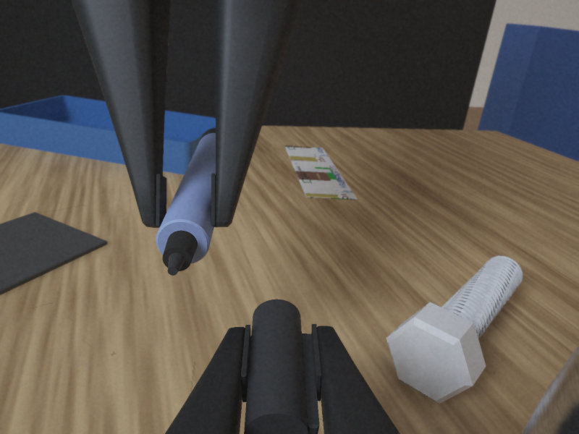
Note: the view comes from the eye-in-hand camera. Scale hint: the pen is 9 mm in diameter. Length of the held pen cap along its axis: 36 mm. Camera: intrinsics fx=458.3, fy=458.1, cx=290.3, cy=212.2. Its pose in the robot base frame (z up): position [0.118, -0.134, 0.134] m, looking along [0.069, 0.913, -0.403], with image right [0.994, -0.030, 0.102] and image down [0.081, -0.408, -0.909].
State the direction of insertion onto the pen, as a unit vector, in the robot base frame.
[0.00, 1.00, 0.07]
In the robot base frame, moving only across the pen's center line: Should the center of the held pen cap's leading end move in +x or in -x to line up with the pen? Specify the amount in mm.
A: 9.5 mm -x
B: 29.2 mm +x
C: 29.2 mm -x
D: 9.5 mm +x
C
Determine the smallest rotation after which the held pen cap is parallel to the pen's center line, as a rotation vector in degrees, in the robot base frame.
[0, 0, 0]
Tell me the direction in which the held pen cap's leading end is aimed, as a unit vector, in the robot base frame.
[0.00, 1.00, 0.07]
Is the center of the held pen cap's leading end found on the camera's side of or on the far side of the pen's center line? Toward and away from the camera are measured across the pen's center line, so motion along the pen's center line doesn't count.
far side
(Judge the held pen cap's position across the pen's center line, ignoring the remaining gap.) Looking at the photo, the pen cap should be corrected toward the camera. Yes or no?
Yes
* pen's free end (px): (172, 271)
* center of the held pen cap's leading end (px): (276, 317)
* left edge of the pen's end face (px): (167, 270)
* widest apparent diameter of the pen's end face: 10 px
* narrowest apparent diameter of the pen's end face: 8 px
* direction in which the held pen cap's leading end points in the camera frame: [-0.02, -0.47, 0.88]
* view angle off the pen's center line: 37°
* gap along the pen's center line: 7.1 mm
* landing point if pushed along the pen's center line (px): (276, 300)
